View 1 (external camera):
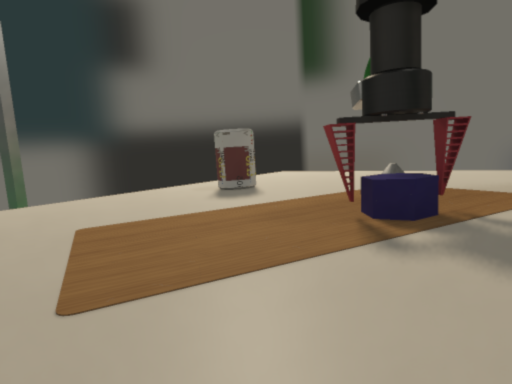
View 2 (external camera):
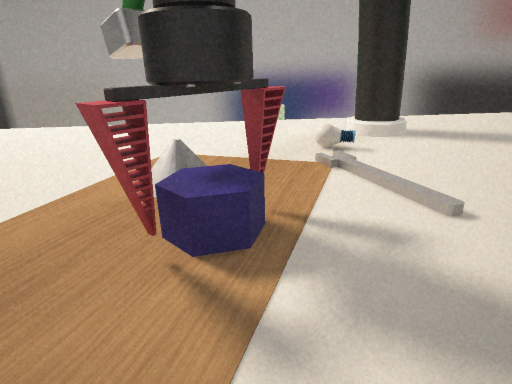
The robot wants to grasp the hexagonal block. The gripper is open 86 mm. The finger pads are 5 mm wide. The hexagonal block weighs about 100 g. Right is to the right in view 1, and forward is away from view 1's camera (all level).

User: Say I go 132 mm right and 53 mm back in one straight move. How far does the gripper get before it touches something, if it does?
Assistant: About 13 mm
